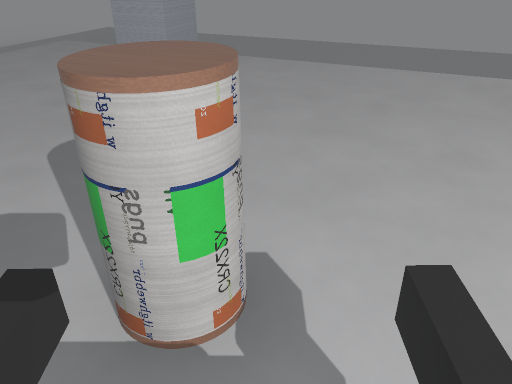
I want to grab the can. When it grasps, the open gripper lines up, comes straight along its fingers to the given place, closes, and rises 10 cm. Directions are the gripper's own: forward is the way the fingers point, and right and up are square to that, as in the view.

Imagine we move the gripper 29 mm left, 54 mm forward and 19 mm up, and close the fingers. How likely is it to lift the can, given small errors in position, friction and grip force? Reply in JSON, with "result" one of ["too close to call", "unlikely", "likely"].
{"result": "likely"}
